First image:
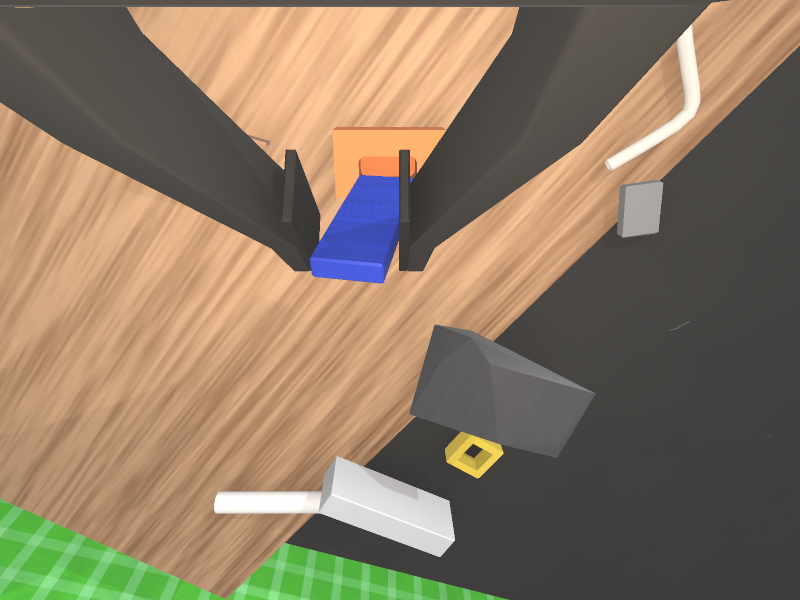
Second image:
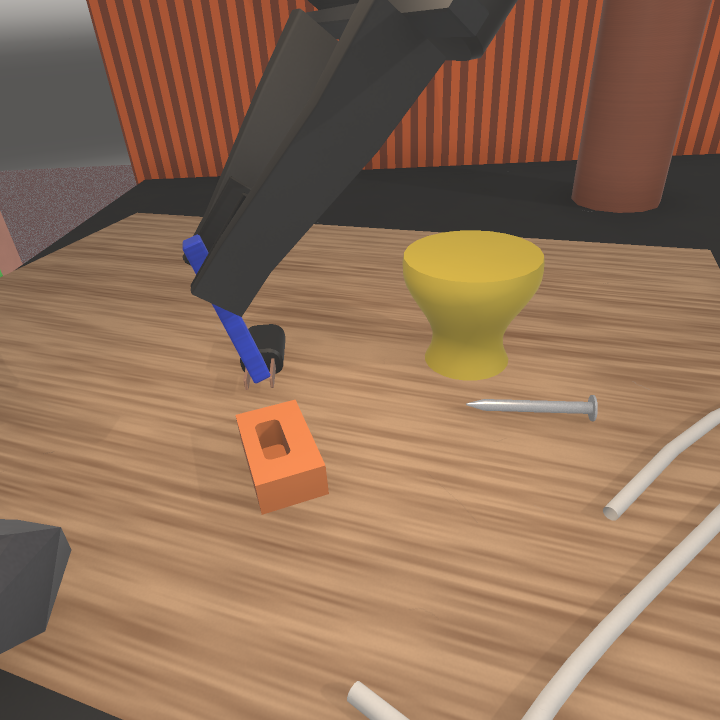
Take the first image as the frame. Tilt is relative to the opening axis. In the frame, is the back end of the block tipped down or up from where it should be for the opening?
down
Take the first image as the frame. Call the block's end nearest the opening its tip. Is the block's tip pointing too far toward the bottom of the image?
No
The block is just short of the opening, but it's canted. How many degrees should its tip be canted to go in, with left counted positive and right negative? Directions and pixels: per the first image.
+12°
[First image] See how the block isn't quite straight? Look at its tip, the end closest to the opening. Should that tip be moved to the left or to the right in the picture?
Left
